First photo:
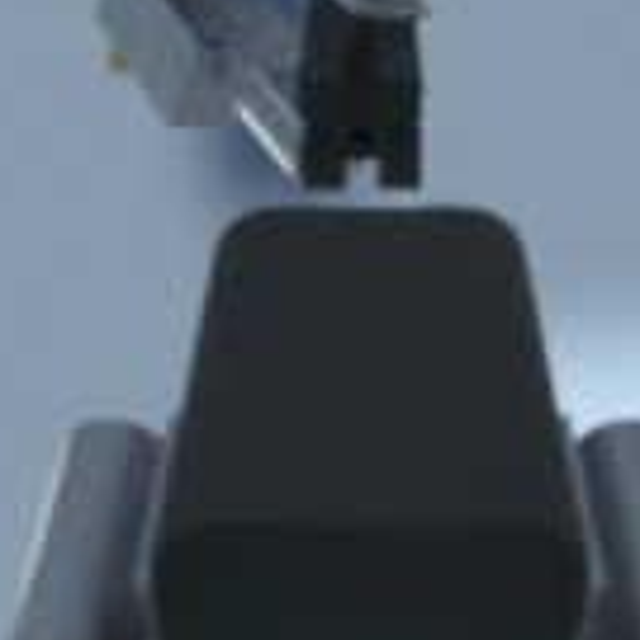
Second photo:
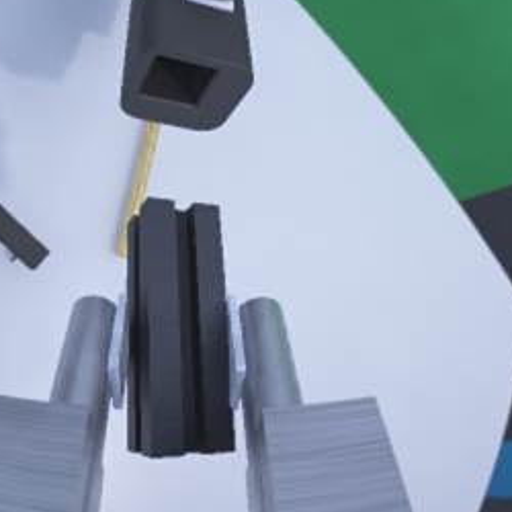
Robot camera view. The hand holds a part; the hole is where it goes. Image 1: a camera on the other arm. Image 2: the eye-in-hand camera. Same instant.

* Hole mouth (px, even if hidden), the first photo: (334, 304)
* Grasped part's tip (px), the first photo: (360, 137)
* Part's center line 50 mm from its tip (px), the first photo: (362, 29)
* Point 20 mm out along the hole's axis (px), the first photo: (338, 219)
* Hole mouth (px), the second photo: (176, 83)
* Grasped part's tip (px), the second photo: (171, 215)
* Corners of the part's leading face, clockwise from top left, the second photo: (147, 196), (219, 204), (191, 230), (126, 224)
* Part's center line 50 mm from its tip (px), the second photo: (177, 398)
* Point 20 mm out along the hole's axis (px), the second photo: (176, 136)
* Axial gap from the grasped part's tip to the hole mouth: 44.4 mm
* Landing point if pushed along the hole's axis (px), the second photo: (173, 89)
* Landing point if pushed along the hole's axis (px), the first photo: (358, 303)
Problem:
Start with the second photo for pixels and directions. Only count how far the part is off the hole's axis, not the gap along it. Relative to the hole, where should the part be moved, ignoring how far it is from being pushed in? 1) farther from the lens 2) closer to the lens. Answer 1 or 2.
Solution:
2
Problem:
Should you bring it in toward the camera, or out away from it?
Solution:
In toward the camera
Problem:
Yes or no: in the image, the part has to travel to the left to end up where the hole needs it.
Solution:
No
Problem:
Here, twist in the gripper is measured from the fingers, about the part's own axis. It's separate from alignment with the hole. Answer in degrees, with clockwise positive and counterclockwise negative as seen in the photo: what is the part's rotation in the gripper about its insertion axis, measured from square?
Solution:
+20°
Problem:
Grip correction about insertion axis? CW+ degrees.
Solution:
-20°
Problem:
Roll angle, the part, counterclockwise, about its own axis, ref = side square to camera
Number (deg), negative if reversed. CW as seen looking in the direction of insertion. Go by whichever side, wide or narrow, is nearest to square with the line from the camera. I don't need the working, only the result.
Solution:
-20
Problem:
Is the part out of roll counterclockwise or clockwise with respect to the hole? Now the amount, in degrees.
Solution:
Clockwise, 1 deg
